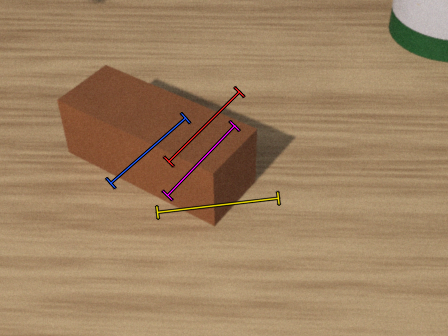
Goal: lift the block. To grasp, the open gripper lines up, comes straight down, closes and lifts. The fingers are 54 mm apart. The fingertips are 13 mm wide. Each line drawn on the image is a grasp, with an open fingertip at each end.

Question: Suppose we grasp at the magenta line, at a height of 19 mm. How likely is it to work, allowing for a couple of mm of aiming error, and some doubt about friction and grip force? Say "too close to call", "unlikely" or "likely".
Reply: likely
